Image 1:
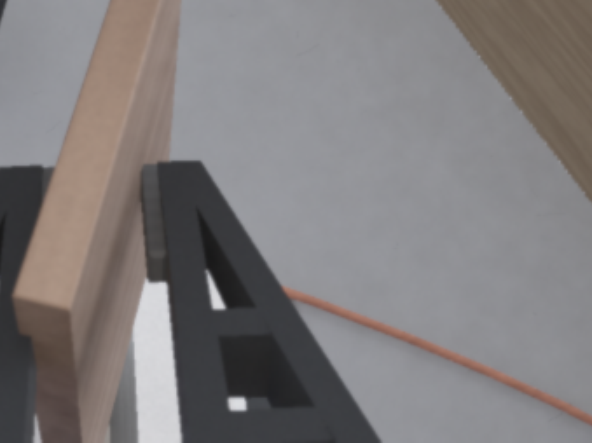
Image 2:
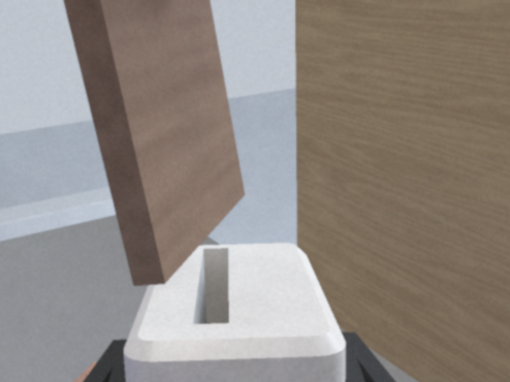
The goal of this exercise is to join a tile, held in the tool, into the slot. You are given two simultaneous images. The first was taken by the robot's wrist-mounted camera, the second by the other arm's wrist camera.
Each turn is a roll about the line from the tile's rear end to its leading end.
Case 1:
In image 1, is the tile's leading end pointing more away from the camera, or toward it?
Away
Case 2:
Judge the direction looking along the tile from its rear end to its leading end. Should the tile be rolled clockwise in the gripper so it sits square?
No
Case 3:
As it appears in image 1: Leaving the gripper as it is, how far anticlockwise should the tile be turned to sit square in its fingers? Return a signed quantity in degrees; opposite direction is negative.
+16
